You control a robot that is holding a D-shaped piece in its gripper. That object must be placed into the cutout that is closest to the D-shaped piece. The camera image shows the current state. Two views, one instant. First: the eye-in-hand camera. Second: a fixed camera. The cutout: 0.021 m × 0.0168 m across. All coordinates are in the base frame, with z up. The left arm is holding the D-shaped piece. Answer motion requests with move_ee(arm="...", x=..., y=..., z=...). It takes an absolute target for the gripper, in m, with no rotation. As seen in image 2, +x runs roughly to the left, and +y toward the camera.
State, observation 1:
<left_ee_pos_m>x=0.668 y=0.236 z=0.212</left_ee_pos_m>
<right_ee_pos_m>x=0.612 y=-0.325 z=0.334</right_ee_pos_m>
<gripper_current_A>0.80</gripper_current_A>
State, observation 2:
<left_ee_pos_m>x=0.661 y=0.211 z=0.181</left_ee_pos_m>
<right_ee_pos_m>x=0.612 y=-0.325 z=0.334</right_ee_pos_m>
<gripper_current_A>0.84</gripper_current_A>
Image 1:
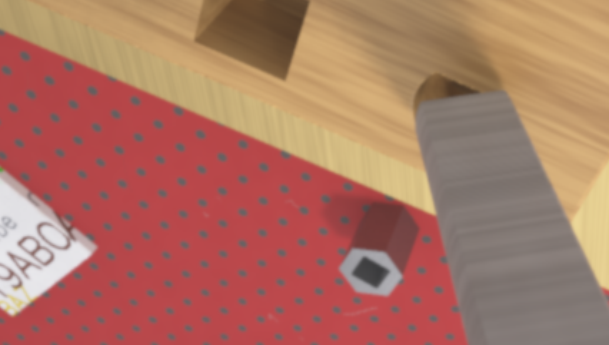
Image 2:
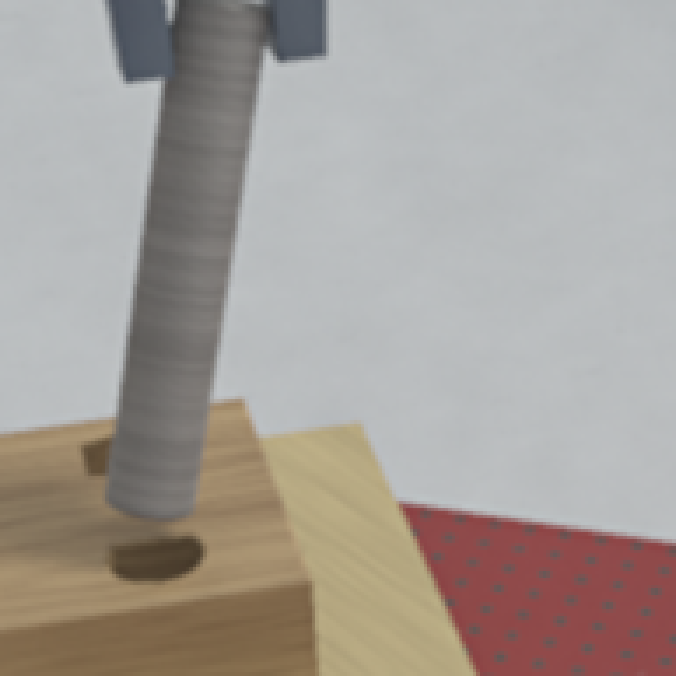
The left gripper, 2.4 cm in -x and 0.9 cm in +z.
move_ee(arm="left", x=0.637, y=0.211, z=0.190)
